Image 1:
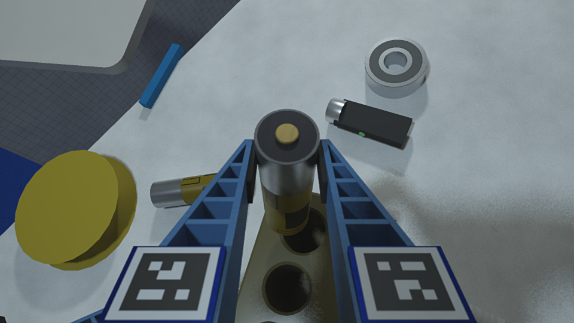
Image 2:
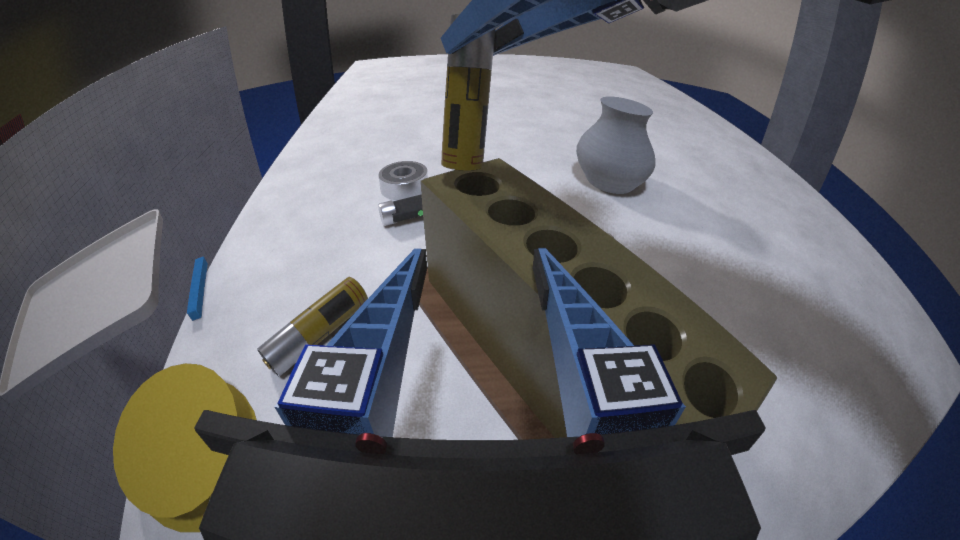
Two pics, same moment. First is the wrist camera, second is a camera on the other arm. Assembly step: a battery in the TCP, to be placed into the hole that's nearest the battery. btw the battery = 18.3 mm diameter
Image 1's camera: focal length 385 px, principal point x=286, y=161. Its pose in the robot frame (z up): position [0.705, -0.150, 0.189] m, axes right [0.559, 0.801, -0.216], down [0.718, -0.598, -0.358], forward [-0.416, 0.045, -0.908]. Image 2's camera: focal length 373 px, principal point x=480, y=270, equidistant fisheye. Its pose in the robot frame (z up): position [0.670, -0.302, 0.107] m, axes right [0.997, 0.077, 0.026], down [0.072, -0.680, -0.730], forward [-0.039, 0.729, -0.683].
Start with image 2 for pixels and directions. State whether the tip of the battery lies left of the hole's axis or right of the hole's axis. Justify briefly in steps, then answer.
Leading end at x=462, y=165, hole at x=478, y=183
Gap along the axis ≈ 9.2 mm
Pushed straight in, it lands at x=462, y=183
Its miss has a component of 16.3 px left
Scale that way ≈ 2.23 px/mm
Offset = 16.3 / 2.23 = 7.3 mm
=> left
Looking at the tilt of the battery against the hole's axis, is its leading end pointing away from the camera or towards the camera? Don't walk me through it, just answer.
towards
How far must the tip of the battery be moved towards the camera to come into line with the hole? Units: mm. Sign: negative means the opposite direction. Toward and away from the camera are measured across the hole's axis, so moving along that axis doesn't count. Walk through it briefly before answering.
Image 2: leading end at x=462, y=165, hole at x=478, y=183
Image 1: leading end at x=286, y=214, hole at x=303, y=230
Let g be the gap along the axis, d the offset away from image 2's camera, and s the offset to the right in image 2
s ≈ -7.3 mm
In image 2 it looks 7.5 mm out along the axis: 0.87 g + 0.5 d + 0.01 s = 7.5
In image 1 it looks -0.6 mm across the axis (right is positive): 1.0 d - 0.01 s = -0.6
Solving: g = 9.1 mm, d = -0.7 mm
=> -0.7
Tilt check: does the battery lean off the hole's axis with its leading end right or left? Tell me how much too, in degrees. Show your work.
Leading end at x=462, y=165
50 mm back along its center line: x=470, y=51
If it were straight, that would be at x=462, y=52
The difference has a component of 7.8 px right
At about 2.56 px/mm, that's 7.8 / 2.56 = 3.0 mm
Its back end leans asin(3.0 / 50) = 3° that way, so its leading end points left
=> left, 3 degrees
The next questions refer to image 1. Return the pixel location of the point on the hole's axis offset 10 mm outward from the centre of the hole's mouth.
x=299, y=225
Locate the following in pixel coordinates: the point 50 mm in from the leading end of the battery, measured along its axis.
x=286, y=160
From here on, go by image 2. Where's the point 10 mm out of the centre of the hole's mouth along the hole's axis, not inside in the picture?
x=478, y=163
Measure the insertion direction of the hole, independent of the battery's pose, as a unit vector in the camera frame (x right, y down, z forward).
[-0.03, 0.73, 0.68]
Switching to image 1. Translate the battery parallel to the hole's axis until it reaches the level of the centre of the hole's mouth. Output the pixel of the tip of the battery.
x=291, y=219
